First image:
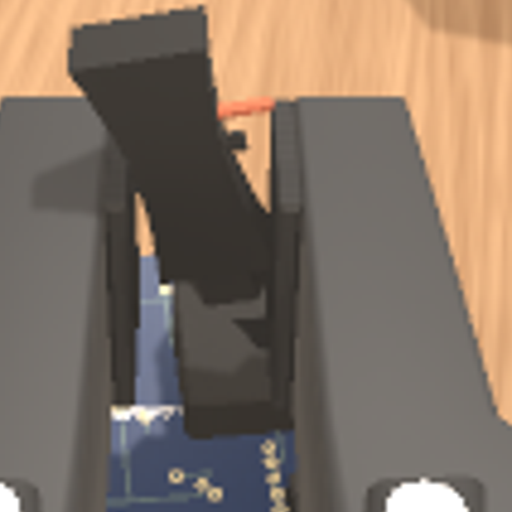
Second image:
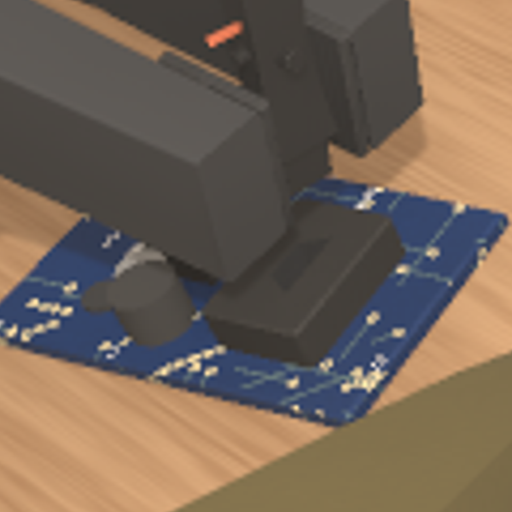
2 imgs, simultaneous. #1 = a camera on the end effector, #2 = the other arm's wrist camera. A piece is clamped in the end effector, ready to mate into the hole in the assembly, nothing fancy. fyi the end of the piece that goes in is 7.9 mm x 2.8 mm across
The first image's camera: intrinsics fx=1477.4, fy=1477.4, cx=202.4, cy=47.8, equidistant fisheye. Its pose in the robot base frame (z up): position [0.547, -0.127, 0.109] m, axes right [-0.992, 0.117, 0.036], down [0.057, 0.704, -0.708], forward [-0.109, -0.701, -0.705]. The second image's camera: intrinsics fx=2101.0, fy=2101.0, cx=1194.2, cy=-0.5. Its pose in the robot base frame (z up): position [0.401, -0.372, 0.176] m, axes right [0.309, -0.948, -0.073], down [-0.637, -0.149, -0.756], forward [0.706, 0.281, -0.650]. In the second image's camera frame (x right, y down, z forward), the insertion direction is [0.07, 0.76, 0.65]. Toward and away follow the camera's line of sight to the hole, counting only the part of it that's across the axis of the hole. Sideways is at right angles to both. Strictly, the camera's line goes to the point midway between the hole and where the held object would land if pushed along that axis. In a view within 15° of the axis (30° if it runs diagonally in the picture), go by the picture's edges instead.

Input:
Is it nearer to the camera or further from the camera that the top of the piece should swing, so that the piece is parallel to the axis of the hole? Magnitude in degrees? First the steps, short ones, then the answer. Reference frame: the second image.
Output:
If it were straight, the piece would be seen about 51° from end-on
It's seen about 60° from end-on
Its top leans 60 - 51 = 9° further from the camera, so its tip points nearer to the camera
=> Nearer, 9°
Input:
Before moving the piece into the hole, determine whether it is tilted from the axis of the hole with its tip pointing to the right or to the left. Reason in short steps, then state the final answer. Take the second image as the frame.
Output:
Tip at x=299, y=185
20 mm back along its center line: x=270, y=37
If it were straight, that would be at x=237, y=62
The difference has a component of 41.2 px to the right
At about 9.44 px/mm, that's 41.2 / 9.44 = 4.4 mm
Its top leans asin(4.4 / 20) = 13° that way, so its tip points to the left
=> Left
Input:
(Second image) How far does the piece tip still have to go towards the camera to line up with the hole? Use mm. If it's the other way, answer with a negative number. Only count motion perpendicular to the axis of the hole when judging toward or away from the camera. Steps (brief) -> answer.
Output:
The second image: tip at x=299, y=185, hole at x=296, y=262
The first image: tip at x=231, y=290, hole at x=285, y=331
Let g be the gap along the axis, d the offset away from the second image's camera, and s the offset to the right in the second image
s ≈ 4.1 mm
In the second image it looks 8.2 mm out along the axis: 0.76 g + 0.65 d - 0.01 s = 8.2
In the first image it looks 2.9 mm out along the axis: 0.57 g - 0.77 d + 0.3 s = 2.9
Solving: g = 7.8 mm, d = 3.6 mm
=> +3.6
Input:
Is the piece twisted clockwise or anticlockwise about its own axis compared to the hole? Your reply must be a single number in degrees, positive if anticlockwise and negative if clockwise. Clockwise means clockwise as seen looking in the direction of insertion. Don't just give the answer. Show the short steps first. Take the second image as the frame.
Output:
Across its tip, its midline runs from x=275, y=199 to x=322, y=170
Matched to the hole, that would run from x=277, y=200 to x=319, y=169
So it's rolled about 7° clockwise
=> -7
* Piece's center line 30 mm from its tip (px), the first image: x=145, y=60
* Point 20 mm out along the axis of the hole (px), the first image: x=304, y=195
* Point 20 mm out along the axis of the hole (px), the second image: x=235, y=144
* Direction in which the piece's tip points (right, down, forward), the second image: [-0.03, 0.89, 0.45]
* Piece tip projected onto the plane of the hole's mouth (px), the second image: x=321, y=229
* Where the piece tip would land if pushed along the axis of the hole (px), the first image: x=227, y=339
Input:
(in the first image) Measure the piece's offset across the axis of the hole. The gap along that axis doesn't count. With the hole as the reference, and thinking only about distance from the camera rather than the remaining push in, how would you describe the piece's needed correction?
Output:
Further from the camera
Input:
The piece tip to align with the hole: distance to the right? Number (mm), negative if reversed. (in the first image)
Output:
+5.2
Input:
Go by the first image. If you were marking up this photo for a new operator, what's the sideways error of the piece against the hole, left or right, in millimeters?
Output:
Left, 5.2 mm
